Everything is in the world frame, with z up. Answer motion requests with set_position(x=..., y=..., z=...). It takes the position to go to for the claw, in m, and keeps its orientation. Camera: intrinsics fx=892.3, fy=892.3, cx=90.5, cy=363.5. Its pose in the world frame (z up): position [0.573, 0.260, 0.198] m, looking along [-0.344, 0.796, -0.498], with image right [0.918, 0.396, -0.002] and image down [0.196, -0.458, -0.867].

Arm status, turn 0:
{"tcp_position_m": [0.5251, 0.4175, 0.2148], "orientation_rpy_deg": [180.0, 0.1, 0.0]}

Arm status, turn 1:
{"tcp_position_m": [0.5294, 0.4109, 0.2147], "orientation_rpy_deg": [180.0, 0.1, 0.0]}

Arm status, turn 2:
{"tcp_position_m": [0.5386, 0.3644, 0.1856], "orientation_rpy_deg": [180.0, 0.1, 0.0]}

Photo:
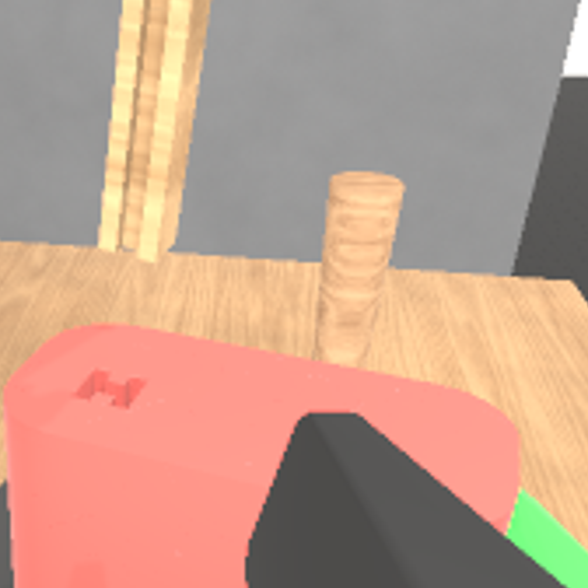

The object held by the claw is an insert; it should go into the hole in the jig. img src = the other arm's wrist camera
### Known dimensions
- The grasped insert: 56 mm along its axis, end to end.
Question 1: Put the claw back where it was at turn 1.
set_position(x=0.5294, y=0.4109, z=0.2147)
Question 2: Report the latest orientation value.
[180.0, 0.1, 0.0]
